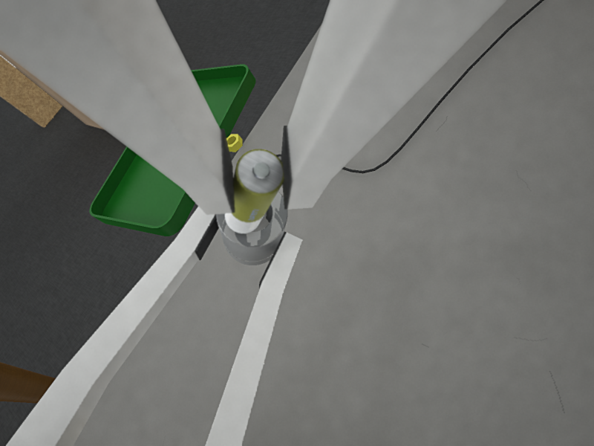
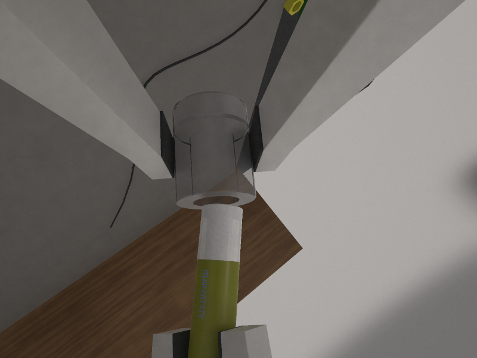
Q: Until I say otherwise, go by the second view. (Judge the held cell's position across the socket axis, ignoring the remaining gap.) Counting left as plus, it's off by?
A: -2 mm

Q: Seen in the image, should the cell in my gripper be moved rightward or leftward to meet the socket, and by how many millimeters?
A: Leftward, 2 mm

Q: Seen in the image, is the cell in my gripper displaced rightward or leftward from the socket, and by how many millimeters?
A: Rightward, 2 mm

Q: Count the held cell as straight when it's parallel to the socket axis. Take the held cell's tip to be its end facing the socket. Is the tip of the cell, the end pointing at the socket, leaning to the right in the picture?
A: Yes

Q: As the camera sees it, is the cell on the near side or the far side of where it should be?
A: the near side

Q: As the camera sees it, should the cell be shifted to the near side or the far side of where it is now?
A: the far side

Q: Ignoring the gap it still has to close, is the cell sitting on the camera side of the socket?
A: Yes
